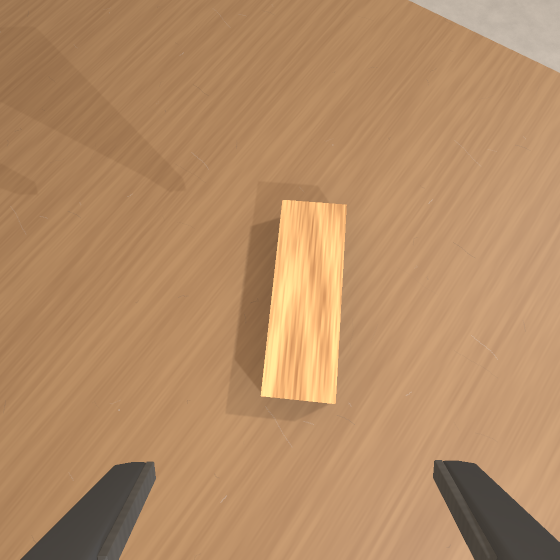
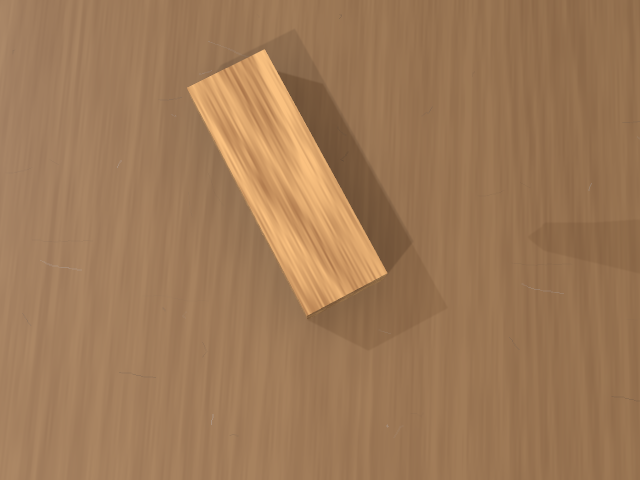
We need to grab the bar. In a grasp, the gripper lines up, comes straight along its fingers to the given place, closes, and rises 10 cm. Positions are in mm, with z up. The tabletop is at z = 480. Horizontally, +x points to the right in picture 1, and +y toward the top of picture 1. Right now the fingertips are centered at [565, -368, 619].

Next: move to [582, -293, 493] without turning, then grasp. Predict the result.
It's held firmly, and lifts cleanly.

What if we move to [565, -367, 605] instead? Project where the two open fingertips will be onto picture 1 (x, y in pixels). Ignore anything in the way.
[171, 454] and [415, 453]

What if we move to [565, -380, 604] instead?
[169, 505] and [419, 504]
